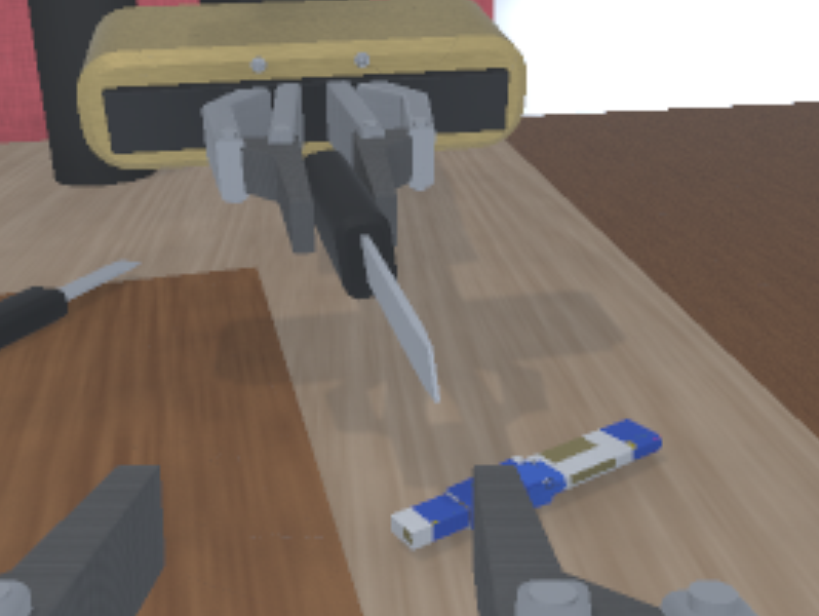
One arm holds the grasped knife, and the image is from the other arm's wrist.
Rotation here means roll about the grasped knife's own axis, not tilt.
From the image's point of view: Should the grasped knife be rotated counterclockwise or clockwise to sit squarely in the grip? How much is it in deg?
7° clockwise
